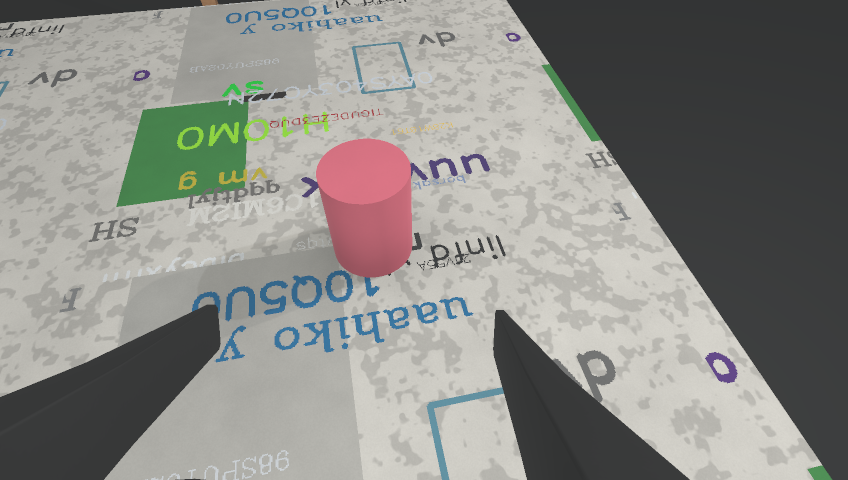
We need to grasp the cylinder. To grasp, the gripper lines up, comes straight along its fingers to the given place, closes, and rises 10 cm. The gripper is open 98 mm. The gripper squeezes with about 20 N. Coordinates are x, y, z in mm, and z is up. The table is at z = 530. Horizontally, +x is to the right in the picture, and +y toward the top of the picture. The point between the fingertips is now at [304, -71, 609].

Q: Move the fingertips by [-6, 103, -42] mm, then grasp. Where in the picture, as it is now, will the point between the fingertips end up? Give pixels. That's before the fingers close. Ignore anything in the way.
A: [370, 197]

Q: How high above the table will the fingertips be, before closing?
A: 37 mm

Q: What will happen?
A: It's held firmly, and lifts cleanly.

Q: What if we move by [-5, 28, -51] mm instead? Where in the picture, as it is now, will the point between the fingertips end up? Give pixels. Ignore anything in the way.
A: [362, 323]

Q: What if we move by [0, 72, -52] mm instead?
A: [378, 252]
